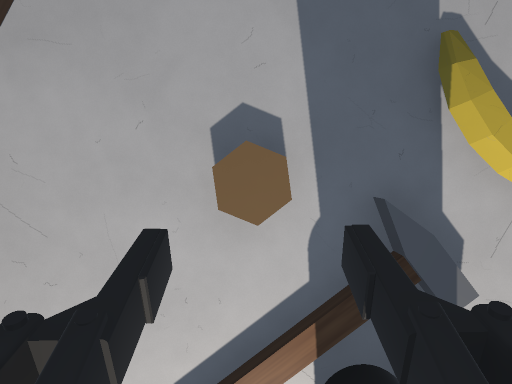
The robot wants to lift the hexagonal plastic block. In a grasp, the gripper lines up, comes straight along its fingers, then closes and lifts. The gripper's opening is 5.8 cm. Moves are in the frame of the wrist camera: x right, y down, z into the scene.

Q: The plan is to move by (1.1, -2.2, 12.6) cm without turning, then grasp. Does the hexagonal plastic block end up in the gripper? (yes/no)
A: no

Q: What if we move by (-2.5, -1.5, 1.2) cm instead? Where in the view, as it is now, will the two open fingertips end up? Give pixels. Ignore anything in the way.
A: (110, 204) and (267, 201)

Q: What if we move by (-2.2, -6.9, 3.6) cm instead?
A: (138, 77) and (271, 74)

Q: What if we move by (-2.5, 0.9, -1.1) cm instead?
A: (78, 283) and (268, 279)

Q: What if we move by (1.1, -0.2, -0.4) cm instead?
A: (202, 244) and (380, 241)

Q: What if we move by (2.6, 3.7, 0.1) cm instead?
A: (247, 358) and (418, 354)

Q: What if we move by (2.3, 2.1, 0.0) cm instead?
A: (238, 312) and (410, 308)
